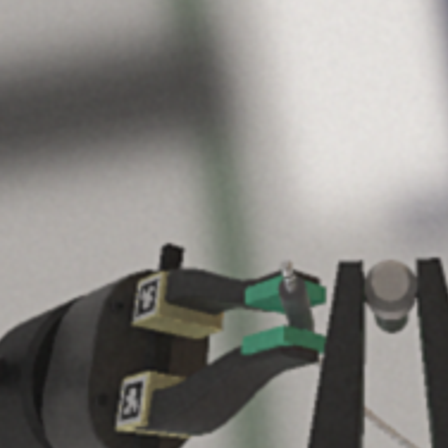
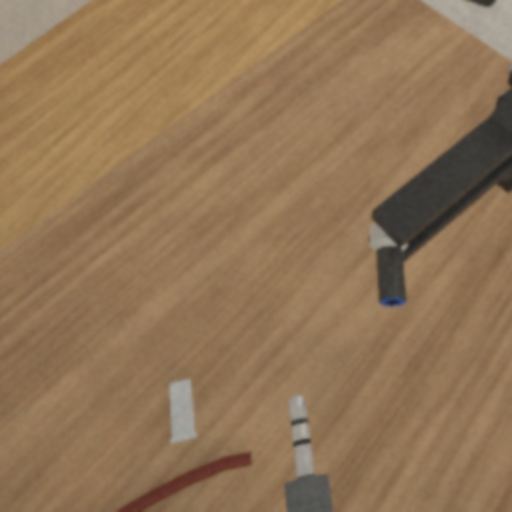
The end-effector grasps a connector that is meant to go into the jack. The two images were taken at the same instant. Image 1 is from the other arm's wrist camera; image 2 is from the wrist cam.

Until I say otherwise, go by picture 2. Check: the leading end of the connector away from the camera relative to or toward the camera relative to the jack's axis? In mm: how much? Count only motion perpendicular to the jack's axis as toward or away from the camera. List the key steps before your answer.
Picture 2: tip at [296, 396], jack at [392, 302]
Picture 1: tip at [285, 264], jack at [391, 316]
Let g be the gap along the axis, d the offset away from picture 2's camera, and s the offset to the right in picture 2
s ≈ -23.3 mm
In picture 2 it looks 17.2 mm out along the axis: 0.95 g + 0.31 d + 0.02 s = 17.2
In picture 1 it looks -30.1 mm across the axis (right is positive): 1.0 d - 0.03 s = -30.1
Solving: g = 28.6 mm, d = -30.8 mm
Answer: toward, 30.8 mm
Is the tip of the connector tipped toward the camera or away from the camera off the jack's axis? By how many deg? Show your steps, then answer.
If it were straight, the connector would be seen about 80° from end-on
It's seen about 80° from end-on
Its rear end leans 80 - 80 = 0°
Answer: 0°
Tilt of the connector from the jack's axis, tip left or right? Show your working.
Tip at [296, 396]
10 mm back along its center line: [303, 454]
If it were straight, that would be at [294, 455]
The difference has a component of 9.0 px right
At about 5.14 px/mm, that's 9.0 / 5.14 = 1.8 mm
Its rear end leans asin(1.8 / 10) = 10° that way, so its tip points left
Answer: left
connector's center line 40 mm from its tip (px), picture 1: [302, 326]
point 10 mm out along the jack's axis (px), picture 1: [392, 328]
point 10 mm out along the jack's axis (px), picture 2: [395, 340]
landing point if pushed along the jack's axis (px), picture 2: [301, 259]
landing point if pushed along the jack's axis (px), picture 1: [269, 224]
